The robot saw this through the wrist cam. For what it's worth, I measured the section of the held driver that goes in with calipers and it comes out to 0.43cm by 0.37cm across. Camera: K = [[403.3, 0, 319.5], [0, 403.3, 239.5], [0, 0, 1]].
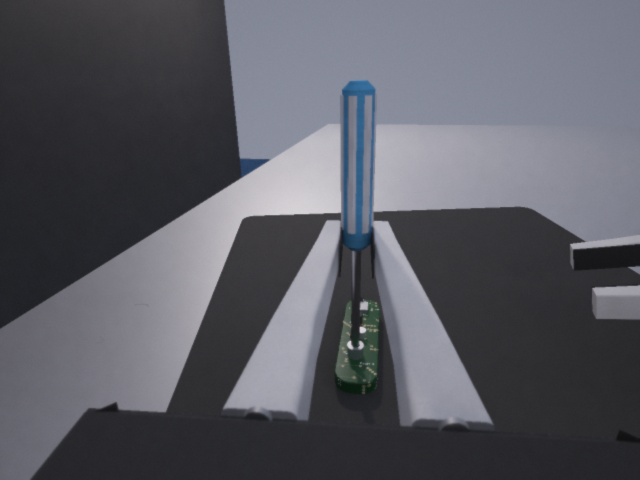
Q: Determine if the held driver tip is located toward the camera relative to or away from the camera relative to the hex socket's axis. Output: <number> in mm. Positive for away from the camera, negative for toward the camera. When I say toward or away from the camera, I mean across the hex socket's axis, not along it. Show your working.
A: Lower end at [355, 344], hex socket at [355, 344]
Gap along the axis ≈ 1.3 mm
Pushed straight in, it lands at [355, 346]
Its miss has a component of 1.5 px toward the camera
Scale that way ≈ 1.23 px/mm
Offset = 1.5 / 1.23 = 1.2 mm
Final answer: -1.2

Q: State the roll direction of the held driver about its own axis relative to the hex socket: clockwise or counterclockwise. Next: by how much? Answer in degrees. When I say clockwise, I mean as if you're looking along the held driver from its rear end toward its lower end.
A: Unclear from this view: probably between 31° clockwise and 14° counterclockwise. I'd look again from closer, or from another side.

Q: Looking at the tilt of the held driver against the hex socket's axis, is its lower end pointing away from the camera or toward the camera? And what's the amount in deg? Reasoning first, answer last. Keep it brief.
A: Lower end at [355, 344]
50 mm back along its center line: [356, 256]
If it were straight, that would be at [356, 255]
The difference has a component of 1.1 px toward the camera
At about 0.93 px/mm, that's 1.1 / 0.93 = 1.2 mm
Its rear end leans asin(1.2 / 50) = 1° that way, so its lower end points away from the camera
Final answer: 1° away

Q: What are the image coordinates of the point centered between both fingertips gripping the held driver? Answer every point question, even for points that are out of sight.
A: [356, 234]

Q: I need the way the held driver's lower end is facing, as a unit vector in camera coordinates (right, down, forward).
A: [0.03, 0.91, 0.41]

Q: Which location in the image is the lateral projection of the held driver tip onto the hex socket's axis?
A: [355, 342]
